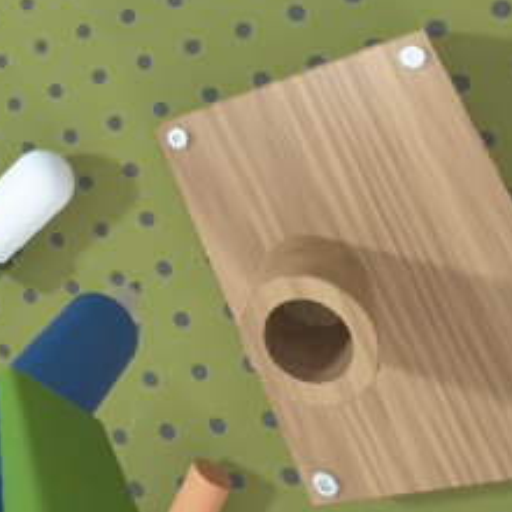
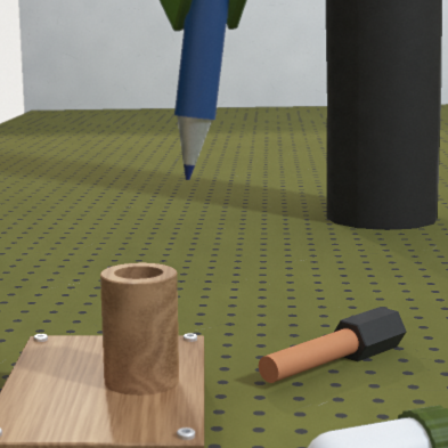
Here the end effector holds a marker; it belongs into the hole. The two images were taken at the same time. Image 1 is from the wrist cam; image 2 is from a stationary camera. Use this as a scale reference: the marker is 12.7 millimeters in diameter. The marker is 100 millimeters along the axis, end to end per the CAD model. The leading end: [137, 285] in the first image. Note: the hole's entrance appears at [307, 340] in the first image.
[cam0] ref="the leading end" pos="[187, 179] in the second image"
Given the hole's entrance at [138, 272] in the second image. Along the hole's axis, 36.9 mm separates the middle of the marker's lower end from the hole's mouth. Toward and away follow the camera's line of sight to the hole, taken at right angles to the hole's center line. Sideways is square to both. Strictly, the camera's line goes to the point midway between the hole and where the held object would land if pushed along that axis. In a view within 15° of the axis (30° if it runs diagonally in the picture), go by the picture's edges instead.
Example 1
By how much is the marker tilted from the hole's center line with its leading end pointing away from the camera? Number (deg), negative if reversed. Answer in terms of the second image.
-4
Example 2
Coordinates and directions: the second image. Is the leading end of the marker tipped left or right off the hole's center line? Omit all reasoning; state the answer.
left
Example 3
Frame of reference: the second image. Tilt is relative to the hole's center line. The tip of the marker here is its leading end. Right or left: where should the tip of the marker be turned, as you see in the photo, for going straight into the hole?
right
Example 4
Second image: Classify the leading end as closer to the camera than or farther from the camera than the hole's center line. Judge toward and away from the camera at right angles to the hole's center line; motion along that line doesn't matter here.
closer
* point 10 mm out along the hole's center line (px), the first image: [305, 357]
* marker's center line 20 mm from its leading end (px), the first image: [99, 331]
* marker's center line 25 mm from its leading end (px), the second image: [196, 99]
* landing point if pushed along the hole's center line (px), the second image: [189, 293]
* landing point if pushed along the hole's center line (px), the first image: [175, 240]
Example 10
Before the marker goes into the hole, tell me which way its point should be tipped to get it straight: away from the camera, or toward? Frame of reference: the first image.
Away
